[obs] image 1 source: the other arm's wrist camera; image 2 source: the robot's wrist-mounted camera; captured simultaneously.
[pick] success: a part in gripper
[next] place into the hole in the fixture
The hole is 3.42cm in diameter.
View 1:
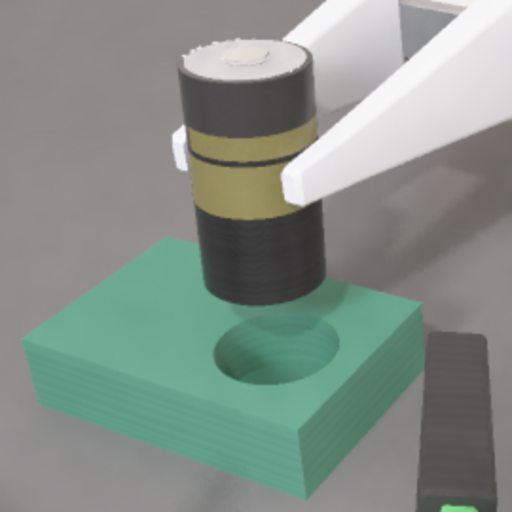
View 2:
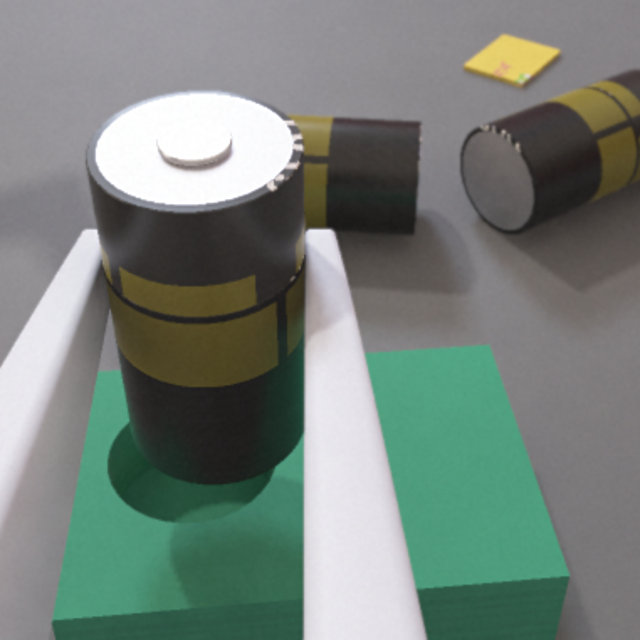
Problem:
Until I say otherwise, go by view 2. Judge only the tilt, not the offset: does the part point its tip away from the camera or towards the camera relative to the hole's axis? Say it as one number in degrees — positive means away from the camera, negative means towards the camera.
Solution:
3

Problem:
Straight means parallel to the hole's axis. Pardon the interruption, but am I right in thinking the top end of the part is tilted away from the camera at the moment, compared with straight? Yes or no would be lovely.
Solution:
No

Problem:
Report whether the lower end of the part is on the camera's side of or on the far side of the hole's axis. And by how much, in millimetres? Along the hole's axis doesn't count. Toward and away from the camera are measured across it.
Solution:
camera's side, 7.0 mm

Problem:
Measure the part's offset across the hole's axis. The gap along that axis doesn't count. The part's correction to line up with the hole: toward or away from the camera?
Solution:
Away

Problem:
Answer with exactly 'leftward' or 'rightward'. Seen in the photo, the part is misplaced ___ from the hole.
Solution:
rightward

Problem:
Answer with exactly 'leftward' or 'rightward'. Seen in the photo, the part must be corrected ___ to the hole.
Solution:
leftward
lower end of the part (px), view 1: [265, 275]
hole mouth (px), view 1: [276, 347]
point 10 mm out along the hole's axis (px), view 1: [272, 316]
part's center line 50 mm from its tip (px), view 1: [249, 101]
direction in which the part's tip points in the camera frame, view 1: [0.00, 0.87, 0.49]
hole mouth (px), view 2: [192, 456]
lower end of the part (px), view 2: [219, 416]
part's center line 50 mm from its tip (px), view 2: [200, 203]
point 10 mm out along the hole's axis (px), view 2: [189, 421]
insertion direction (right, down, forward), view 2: [0.00, 0.79, 0.61]
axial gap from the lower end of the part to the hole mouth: 17.5 mm
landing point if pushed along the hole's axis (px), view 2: [223, 479]
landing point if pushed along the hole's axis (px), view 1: [272, 329]

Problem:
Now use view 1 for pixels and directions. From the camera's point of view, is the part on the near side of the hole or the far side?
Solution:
The far side.

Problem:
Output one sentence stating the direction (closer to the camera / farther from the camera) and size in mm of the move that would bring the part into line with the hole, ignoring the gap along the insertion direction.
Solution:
Move it 9.0 mm closer to the camera.

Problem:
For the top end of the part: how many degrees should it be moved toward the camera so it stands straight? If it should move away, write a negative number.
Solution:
+2°

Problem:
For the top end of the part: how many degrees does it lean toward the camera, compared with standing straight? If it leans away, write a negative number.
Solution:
-2°
